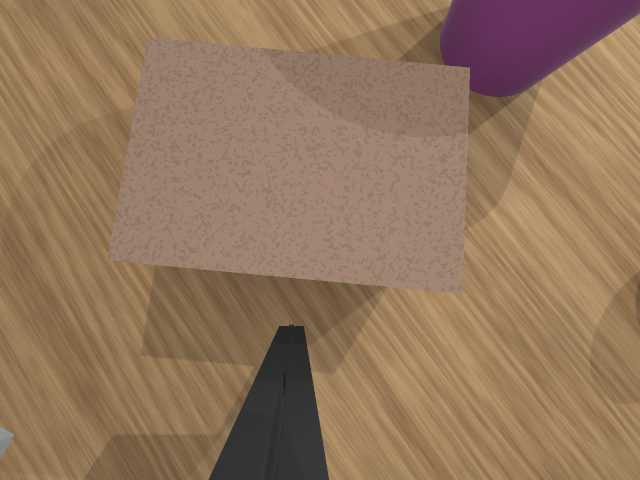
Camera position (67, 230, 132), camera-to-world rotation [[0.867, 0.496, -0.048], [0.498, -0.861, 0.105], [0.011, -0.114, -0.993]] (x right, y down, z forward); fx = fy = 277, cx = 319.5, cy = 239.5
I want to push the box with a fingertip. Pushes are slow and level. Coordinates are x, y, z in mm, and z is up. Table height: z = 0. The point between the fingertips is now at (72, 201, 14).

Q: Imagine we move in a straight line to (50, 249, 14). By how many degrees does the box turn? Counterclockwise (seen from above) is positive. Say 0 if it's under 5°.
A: 0

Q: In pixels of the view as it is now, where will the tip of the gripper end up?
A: (304, 213)
